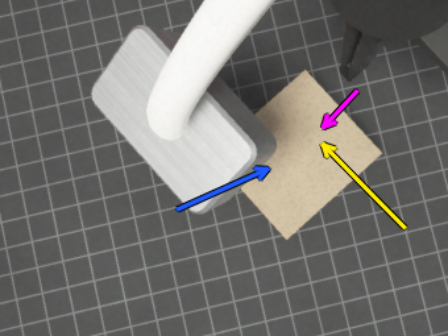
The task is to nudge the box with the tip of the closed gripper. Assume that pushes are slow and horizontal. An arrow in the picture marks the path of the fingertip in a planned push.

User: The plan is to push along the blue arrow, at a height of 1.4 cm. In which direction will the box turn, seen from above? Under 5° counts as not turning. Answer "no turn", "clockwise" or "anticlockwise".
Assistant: no turn
